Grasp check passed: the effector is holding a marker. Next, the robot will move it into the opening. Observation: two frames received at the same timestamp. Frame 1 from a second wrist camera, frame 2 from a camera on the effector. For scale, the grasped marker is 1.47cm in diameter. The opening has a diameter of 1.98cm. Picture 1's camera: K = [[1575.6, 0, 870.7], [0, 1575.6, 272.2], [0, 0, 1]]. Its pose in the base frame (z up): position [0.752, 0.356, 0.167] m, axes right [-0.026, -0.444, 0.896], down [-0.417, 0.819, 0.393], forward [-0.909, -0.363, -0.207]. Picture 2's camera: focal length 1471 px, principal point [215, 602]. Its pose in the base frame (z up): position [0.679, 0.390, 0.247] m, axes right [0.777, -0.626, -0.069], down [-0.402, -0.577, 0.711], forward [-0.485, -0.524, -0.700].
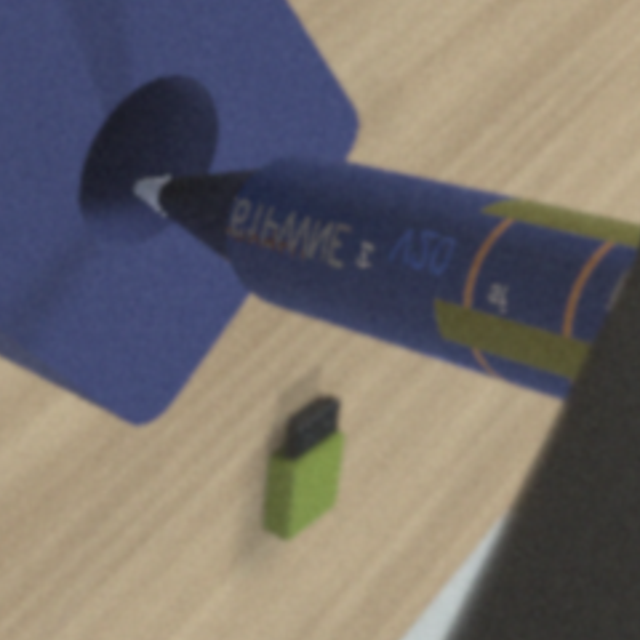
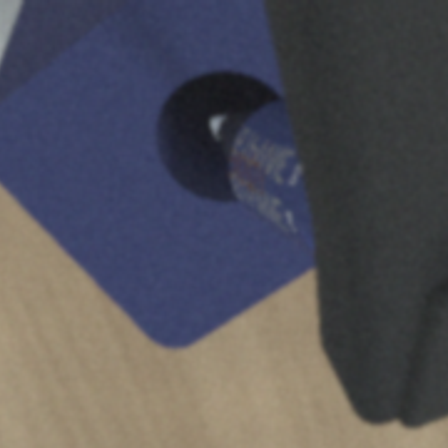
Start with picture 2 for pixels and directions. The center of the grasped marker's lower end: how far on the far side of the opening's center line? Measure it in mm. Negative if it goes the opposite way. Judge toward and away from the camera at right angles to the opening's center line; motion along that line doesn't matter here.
-3.0

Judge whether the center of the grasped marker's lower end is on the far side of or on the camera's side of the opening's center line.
camera's side

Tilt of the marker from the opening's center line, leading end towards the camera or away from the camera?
away

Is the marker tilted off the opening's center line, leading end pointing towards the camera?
no

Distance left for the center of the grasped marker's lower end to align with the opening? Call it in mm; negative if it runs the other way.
-1.6

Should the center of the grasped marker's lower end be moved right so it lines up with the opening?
yes
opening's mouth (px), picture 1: [152, 161]
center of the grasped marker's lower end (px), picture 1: [141, 188]
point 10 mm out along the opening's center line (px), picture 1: [228, 197]
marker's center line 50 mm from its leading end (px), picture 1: [431, 266]
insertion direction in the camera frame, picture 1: [-0.90, -0.39, 0.21]
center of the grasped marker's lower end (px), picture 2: [216, 123]
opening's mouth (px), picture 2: [226, 139]
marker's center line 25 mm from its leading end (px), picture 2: [275, 155]
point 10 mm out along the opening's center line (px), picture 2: [221, 175]
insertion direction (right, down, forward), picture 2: [0.07, -0.71, 0.70]
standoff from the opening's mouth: 1.7 mm
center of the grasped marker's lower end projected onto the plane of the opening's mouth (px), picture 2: [217, 117]
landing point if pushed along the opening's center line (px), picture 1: [128, 181]

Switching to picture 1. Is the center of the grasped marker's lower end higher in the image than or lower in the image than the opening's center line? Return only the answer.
lower
